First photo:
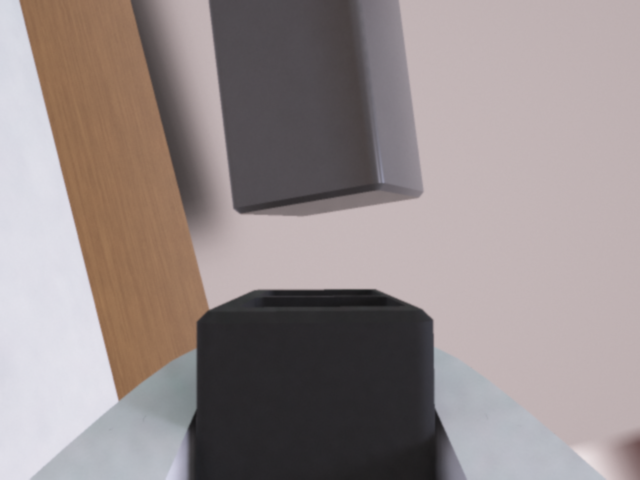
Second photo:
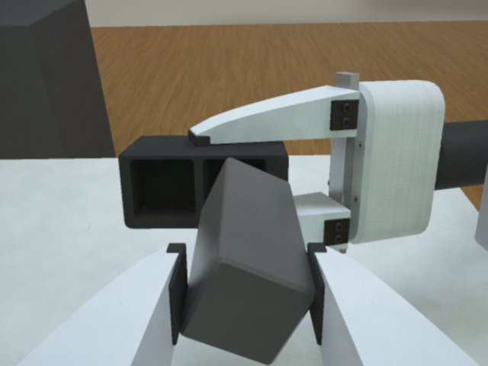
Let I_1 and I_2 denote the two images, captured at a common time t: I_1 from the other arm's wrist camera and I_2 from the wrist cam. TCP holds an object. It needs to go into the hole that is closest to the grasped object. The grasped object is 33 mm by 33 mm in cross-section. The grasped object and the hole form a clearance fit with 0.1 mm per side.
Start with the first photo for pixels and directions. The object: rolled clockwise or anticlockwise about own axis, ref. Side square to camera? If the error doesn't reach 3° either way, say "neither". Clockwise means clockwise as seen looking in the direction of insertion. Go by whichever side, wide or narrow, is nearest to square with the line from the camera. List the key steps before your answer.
Across its leading end, its midline runs from (273, 215) to (401, 194)
Square to the camera, that would run from (265, 214) to (404, 196)
So it's rolled about 23° clockwise
=> clockwise

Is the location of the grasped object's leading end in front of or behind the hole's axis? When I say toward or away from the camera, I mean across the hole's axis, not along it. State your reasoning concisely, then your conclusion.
The first photo: leading end at (334, 205), hole at (321, 301)
The second photo: leading end at (245, 198), hole at (235, 189)
Let g be the gap along the axis, d the offset away from the first photo's camera, and s the offset to the right in the first photo
s ≈ 3.0 mm
In the first photo it looks 20.8 mm out along the axis: 1.0 g + 0.07 d = 20.8
In the second photo it looks 5.0 mm across the axis (right is positive): -1.0 d - 0.06 s = 5.0
Solving: g = 21.2 mm, d = -5.2 mm
=> in front

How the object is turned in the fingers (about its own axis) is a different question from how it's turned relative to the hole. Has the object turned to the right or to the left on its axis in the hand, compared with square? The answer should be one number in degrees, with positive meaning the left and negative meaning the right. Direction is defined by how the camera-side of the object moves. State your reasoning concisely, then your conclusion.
Across its leading end, its midline runs from (273, 215) to (401, 194)
Square in the fingers, that would run from (265, 213) to (403, 197)
So it's rolled about 25° to the left
=> 25

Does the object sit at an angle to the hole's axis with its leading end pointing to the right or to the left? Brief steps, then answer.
Leading end at (334, 205)
30 mm back along its center line: (317, 70)
If it were straight, that would be at (333, 70)
The difference has a component of 15.8 px to the left
At about 4.53 px/mm, that's 15.8 / 4.53 = 3.5 mm
Its back end leans asin(3.5 / 30) = 7° that way, so its leading end points to the right
=> right

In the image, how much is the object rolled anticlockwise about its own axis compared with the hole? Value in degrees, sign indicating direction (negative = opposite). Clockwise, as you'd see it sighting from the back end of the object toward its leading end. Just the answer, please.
-25
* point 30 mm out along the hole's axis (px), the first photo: (320, 169)
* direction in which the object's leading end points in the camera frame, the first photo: [0.12, 0.99, -0.03]
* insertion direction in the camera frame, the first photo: [0.01, 1.00, -0.04]
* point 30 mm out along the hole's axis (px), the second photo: (233, 210)
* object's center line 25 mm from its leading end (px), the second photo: (245, 224)
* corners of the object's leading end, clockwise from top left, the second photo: (229, 158), (288, 183), (259, 234), (203, 211)
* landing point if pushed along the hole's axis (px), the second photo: (245, 184)
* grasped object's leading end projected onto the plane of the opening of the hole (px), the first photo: (335, 302)

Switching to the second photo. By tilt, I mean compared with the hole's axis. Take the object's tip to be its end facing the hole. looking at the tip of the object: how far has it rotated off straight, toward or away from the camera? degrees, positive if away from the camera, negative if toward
-7°

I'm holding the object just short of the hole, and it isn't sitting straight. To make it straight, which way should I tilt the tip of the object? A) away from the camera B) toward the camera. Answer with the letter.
A

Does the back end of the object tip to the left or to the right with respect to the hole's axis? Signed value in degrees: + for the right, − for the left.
1
